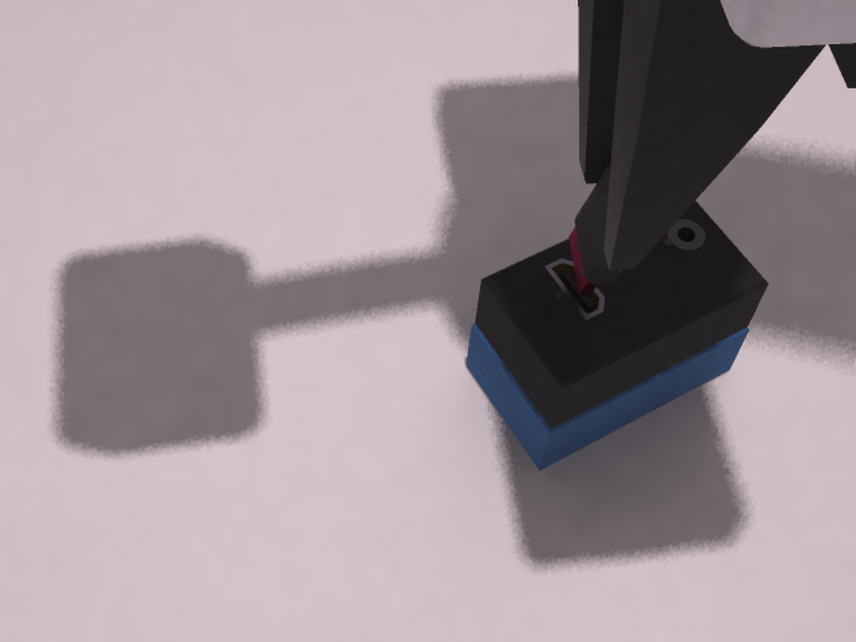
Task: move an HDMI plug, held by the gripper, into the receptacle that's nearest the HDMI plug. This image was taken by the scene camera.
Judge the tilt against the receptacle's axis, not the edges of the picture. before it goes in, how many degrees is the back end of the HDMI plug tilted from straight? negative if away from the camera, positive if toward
+9.4°
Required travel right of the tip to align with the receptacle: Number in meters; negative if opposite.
0.000
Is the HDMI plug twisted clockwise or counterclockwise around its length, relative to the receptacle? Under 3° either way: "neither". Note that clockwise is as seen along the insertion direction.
Clockwise
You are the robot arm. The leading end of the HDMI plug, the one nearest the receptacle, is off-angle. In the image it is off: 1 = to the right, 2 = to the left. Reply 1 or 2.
2
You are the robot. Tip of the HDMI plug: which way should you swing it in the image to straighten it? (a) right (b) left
a
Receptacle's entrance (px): (578, 286)
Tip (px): (583, 265)
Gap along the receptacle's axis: 0.008 m
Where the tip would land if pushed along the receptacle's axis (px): (577, 286)
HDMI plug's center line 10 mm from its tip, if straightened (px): (590, 238)
